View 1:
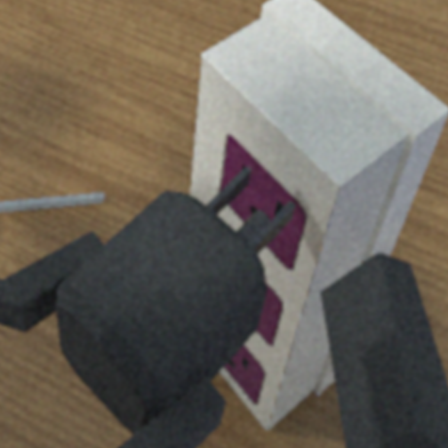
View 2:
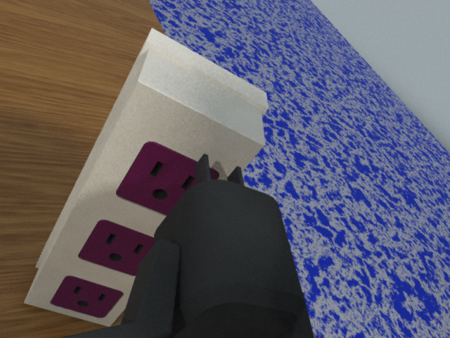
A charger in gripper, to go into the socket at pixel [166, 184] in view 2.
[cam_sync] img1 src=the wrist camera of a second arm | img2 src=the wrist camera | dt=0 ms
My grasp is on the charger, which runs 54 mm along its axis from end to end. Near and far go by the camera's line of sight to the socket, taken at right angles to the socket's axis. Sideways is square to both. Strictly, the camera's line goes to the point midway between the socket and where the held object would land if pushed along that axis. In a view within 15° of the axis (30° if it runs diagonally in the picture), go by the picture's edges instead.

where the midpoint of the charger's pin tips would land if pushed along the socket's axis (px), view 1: (291, 186)
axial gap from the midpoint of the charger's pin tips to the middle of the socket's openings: 7.8 mm
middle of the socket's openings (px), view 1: (259, 203)
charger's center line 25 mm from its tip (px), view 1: (195, 276)
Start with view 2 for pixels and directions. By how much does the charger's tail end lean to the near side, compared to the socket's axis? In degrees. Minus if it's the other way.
-3
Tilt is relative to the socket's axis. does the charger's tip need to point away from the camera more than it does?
yes
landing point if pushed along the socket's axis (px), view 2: (210, 160)
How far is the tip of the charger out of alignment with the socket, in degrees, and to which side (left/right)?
8 degrees, left
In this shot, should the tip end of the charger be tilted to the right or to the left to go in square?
It should be tilted to the right.
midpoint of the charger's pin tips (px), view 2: (209, 175)
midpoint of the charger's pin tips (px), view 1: (267, 203)
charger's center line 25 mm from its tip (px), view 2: (217, 236)
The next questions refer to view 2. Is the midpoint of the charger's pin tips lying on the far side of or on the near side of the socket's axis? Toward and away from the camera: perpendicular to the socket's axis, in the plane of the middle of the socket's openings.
near side
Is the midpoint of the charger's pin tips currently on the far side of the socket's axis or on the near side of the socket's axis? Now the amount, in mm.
near side, 14.1 mm
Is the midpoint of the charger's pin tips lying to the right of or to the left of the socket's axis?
right
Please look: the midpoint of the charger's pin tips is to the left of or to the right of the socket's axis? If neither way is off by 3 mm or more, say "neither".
right
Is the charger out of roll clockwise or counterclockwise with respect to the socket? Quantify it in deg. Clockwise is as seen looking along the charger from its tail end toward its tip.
0°
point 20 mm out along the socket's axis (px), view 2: (159, 225)
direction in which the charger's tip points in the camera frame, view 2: [-0.11, -0.70, 0.70]
